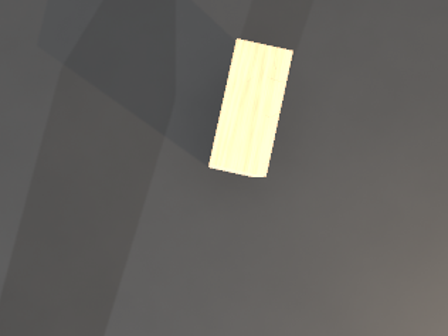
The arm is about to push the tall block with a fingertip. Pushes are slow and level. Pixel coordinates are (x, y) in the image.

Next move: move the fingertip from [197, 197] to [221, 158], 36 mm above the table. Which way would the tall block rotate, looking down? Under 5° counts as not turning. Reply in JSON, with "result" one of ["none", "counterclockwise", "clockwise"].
{"result": "none"}
